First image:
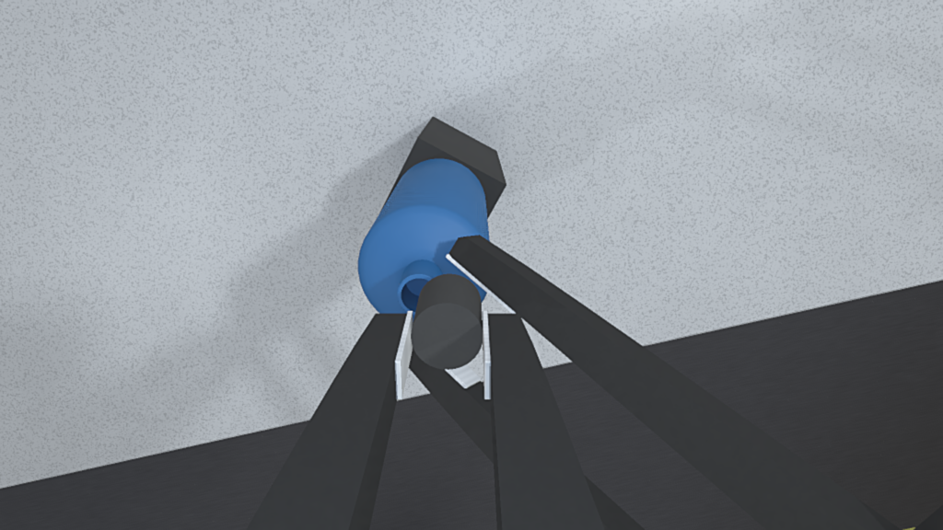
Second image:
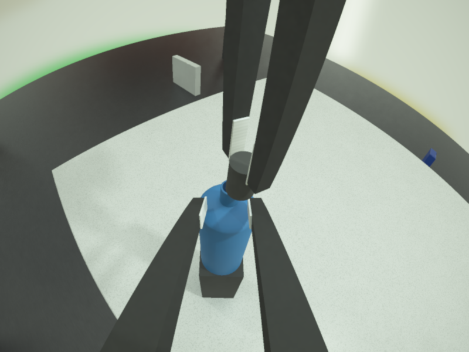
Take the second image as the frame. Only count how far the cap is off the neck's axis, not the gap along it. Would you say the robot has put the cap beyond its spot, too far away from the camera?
No

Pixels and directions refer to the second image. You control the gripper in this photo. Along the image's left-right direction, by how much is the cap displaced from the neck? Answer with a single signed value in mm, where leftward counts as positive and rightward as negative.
-5.6 mm

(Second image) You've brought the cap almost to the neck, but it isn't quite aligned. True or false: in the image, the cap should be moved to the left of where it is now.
True

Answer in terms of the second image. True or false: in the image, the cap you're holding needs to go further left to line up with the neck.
True
